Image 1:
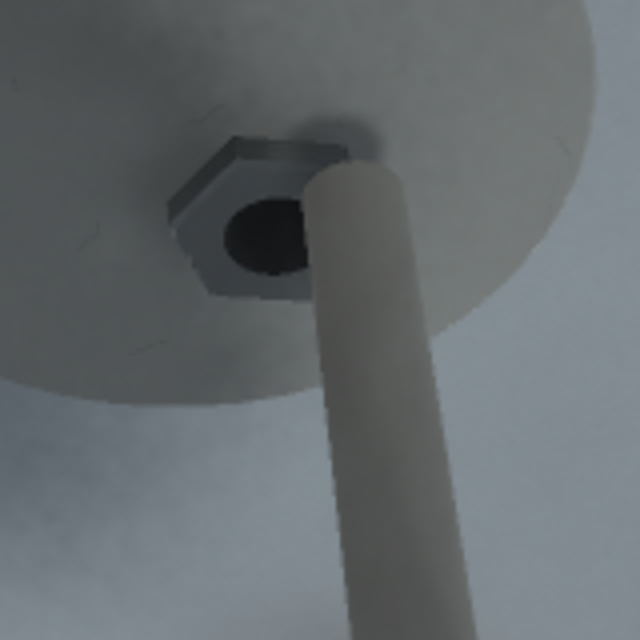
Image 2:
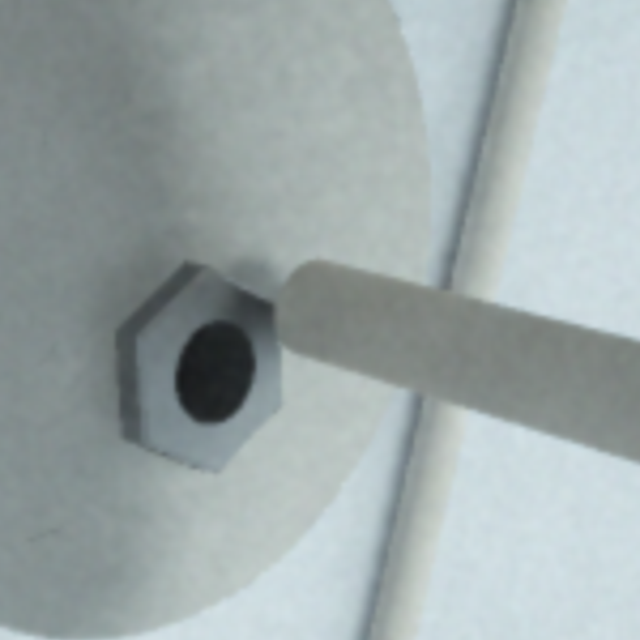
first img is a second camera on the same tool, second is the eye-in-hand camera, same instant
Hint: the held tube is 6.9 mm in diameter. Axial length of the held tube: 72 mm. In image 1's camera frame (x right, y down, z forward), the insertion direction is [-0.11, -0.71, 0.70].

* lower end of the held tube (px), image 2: (311, 307)
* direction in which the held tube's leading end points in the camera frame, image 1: [-0.12, -0.75, 0.65]
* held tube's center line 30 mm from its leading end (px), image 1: (406, 584)
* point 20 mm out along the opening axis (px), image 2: (430, 424)

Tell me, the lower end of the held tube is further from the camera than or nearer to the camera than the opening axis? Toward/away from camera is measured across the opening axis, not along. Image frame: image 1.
nearer

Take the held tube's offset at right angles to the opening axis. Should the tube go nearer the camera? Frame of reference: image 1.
No
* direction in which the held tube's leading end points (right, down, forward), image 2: [-0.59, -0.29, 0.76]
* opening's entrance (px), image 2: (215, 373)
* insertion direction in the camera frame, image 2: [-0.60, -0.22, 0.77]
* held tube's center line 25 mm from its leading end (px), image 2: (600, 390)
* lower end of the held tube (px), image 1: (353, 197)
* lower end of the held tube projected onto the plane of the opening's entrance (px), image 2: (285, 302)
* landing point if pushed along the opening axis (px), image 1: (349, 170)

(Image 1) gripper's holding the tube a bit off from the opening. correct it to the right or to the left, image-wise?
to the left
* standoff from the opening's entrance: 2.7 mm
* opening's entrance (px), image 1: (276, 237)

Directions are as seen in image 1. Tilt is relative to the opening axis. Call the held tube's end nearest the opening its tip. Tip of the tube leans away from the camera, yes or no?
No
